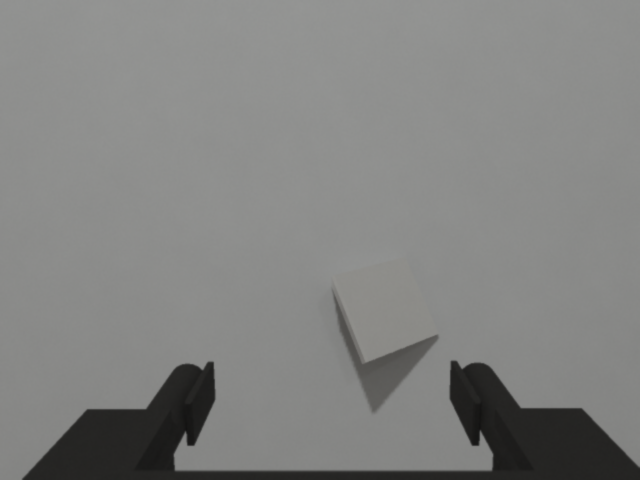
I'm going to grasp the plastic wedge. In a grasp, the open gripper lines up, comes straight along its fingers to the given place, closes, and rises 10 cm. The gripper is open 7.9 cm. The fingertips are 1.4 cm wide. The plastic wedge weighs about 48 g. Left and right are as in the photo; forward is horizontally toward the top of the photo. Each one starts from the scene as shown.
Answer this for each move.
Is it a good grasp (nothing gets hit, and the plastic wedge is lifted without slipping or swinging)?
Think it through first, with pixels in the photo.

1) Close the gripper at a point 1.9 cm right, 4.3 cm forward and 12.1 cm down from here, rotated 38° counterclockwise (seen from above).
Open fingertips: [311, 346] and [416, 263]
Their height above the table: 3.8 cm
Way in: clear.
Between the pads: nothing. They close 0.1 cm short of it.
Answer: No.

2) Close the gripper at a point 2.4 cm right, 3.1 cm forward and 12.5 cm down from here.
Open fingertips: [304, 326] and [440, 325]
Their height above the table: 3.3 cm
Way in: clear.
The fingers overlap it by 0.4 cm from their tips.
They meet a corner or a slope.
That's too steep for friction to hold.
Answer: No.
